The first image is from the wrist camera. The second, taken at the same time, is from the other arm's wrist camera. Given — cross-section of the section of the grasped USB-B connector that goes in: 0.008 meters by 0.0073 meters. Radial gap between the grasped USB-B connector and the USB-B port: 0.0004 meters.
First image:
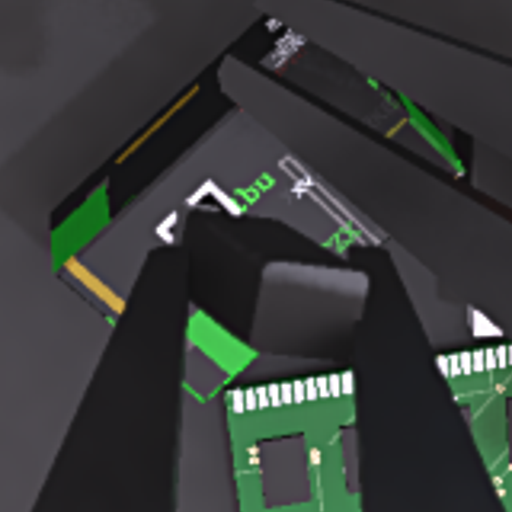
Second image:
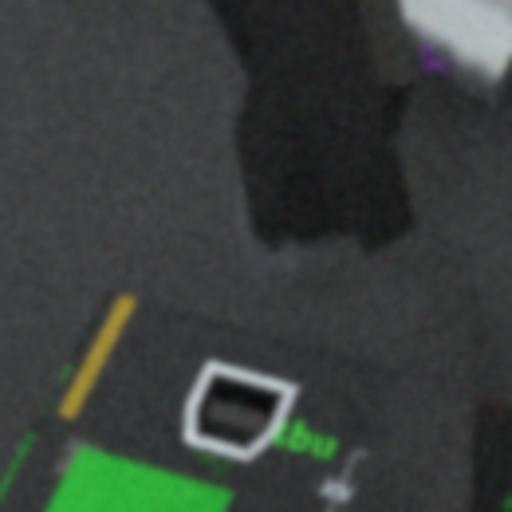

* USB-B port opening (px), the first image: (206, 227)
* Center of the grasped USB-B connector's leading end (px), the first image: (197, 233)
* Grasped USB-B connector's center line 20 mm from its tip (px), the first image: (249, 269)
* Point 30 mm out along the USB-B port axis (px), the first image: (231, 325)
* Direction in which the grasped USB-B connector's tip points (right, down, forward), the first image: [-0.35, -0.16, 0.92]
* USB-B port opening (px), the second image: (235, 412)
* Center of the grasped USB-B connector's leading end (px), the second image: (277, 240)
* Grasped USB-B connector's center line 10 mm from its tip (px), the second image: (292, 192)
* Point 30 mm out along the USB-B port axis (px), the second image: (192, 258)
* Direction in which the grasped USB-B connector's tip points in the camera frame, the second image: [-0.25, 0.50, 0.83]
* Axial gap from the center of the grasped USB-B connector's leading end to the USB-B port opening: 22.0 mm
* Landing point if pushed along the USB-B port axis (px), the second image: (301, 352)
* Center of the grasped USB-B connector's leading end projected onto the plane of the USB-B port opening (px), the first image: (181, 168)
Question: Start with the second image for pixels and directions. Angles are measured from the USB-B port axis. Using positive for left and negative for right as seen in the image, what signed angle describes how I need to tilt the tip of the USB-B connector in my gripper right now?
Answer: -14°
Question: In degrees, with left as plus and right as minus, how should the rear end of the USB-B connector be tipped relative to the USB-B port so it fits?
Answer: +14°
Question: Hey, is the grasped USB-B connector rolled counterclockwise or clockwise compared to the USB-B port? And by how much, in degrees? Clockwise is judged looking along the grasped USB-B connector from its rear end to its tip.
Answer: 33° counterclockwise
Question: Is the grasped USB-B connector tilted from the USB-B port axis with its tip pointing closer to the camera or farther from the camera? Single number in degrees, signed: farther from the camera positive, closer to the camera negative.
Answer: 10
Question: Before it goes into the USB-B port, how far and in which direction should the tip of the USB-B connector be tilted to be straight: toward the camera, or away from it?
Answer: 10° toward the camera
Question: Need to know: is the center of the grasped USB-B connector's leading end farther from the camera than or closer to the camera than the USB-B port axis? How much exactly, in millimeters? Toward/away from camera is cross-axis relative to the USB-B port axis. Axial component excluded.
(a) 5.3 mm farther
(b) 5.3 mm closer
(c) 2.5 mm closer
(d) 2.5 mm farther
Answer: a
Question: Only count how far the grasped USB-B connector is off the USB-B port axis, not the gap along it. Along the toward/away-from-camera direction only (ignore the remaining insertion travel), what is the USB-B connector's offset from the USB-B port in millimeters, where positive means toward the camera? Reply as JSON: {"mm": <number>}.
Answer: {"mm": -5.3}
